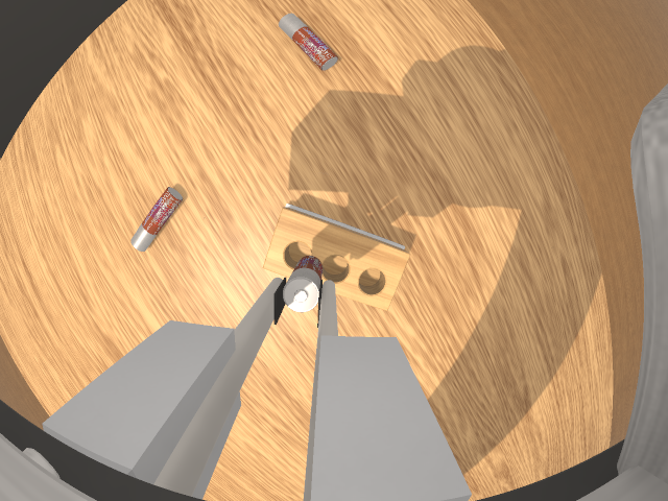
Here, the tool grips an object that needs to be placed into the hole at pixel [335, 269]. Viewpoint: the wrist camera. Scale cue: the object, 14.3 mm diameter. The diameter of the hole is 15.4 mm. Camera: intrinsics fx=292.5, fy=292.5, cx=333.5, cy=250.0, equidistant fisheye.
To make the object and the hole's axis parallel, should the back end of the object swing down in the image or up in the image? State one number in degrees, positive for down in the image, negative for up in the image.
0

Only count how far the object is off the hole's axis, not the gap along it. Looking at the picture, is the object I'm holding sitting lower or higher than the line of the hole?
higher

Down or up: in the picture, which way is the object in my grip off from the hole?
up
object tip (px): [309, 268]
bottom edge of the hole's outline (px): [335, 282]
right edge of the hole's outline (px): [349, 269]
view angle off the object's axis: 13 deg
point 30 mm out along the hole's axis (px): [336, 283]

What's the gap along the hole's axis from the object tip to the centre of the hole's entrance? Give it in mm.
Can't tell exactly when looking along the axis: roughly 0 to 16 mm. A side view would settle it.
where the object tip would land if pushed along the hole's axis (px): [310, 267]
